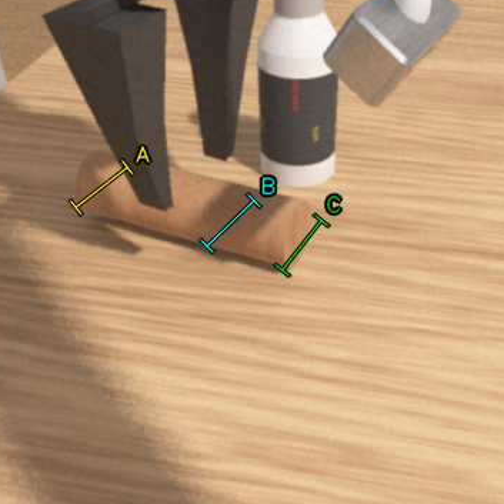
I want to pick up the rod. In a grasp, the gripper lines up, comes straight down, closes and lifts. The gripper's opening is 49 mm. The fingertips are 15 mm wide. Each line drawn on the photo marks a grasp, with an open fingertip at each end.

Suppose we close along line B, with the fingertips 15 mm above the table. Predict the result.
It's held firmly, and lifts cleanly.
